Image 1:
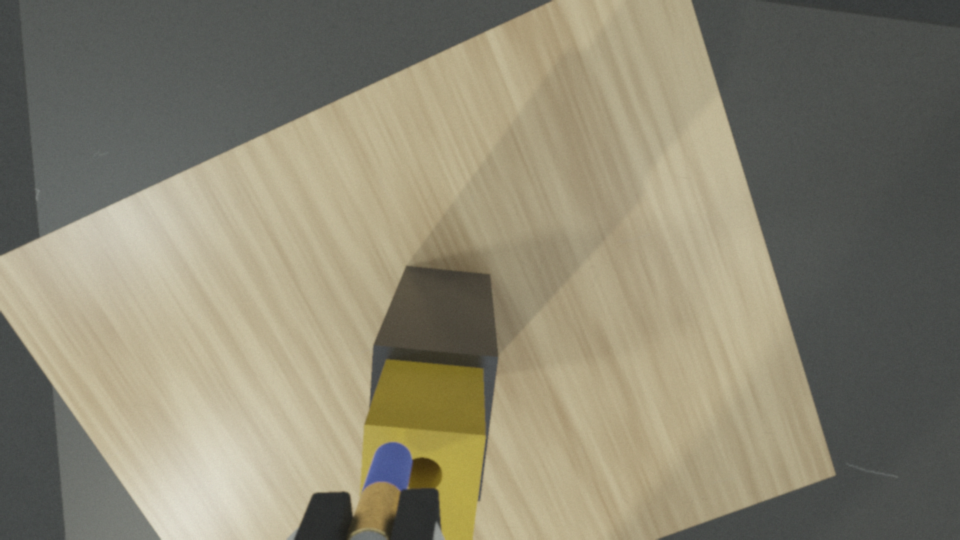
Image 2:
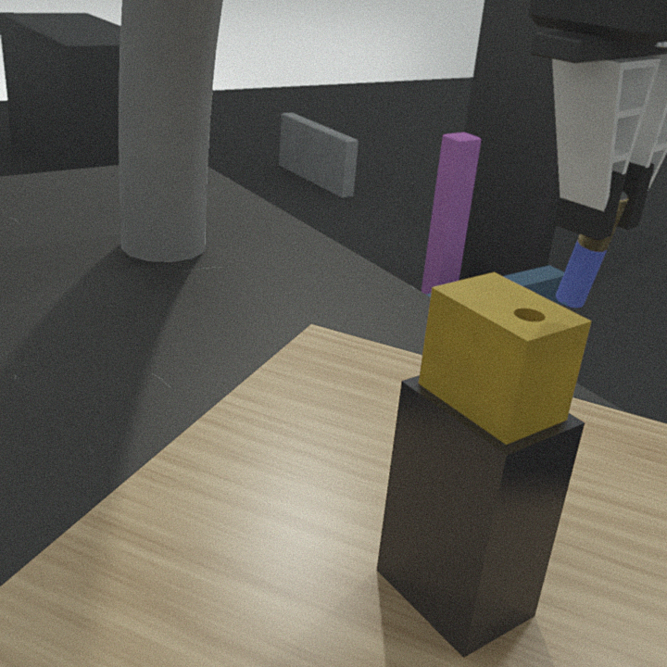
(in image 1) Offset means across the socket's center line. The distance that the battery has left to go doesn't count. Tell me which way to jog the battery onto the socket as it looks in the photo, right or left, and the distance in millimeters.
Right, 8.9 millimeters
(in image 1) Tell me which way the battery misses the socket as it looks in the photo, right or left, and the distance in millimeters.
Left, 8.9 millimeters
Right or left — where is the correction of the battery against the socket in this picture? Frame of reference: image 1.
Right
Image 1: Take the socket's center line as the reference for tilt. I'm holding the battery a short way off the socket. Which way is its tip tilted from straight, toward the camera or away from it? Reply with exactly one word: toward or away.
away
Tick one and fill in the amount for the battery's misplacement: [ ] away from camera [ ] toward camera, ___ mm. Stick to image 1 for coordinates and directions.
Toward camera, 9.4 mm
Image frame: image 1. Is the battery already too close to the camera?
Yes
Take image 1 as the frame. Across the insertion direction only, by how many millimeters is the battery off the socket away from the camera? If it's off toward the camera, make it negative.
-9.4 mm
